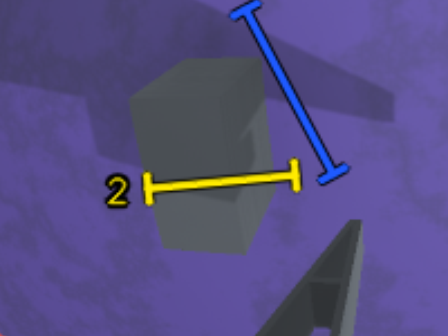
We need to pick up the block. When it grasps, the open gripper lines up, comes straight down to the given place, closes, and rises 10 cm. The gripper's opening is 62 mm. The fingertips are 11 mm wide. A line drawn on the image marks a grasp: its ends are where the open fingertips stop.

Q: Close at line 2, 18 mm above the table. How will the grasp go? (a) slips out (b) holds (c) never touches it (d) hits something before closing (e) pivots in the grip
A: b
